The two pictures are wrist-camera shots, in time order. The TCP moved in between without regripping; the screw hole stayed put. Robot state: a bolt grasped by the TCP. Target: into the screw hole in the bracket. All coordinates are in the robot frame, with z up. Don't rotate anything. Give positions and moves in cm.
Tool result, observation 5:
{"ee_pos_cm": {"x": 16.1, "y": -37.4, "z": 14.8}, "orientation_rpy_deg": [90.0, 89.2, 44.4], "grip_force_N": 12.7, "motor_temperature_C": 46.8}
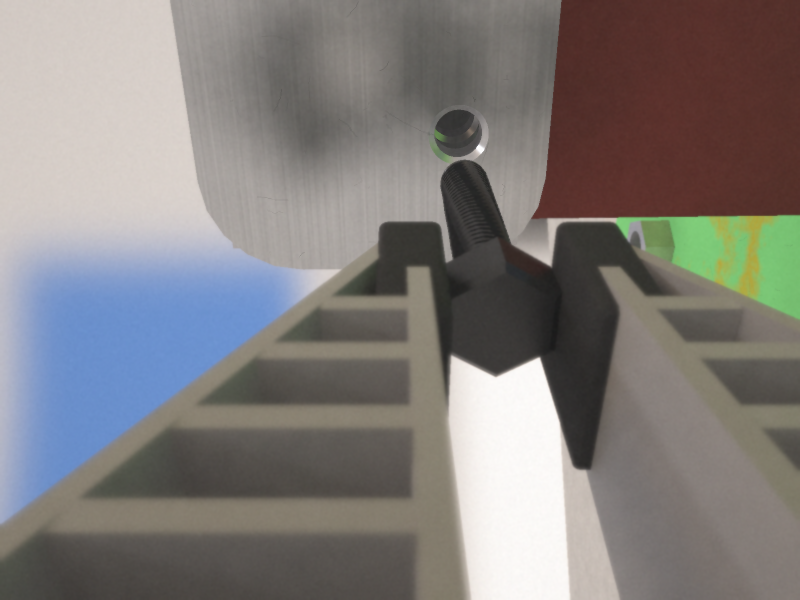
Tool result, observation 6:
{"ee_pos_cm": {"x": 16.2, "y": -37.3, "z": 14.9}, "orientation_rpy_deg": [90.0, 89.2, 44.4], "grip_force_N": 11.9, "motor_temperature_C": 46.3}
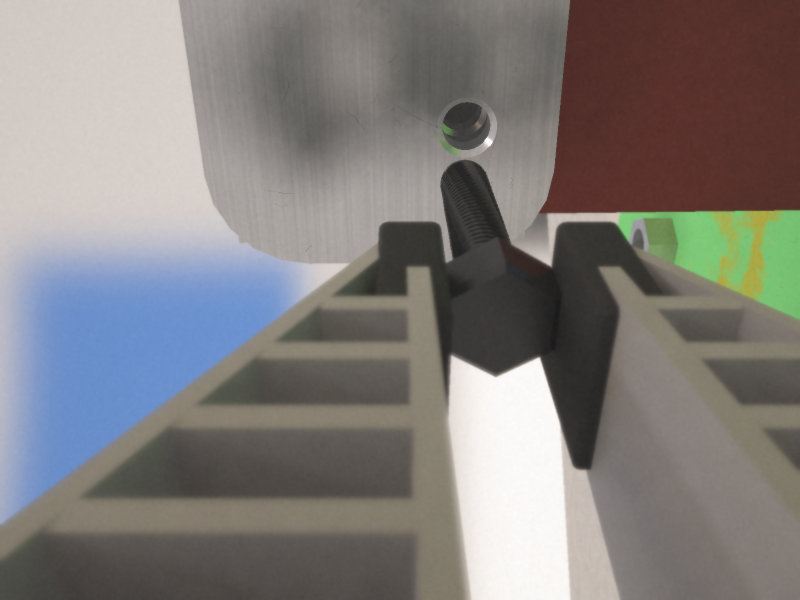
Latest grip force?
11.9 N
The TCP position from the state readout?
{"x": 16.2, "y": -37.3, "z": 14.9}
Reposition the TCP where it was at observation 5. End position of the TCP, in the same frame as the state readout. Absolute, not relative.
{"x": 16.1, "y": -37.4, "z": 14.8}
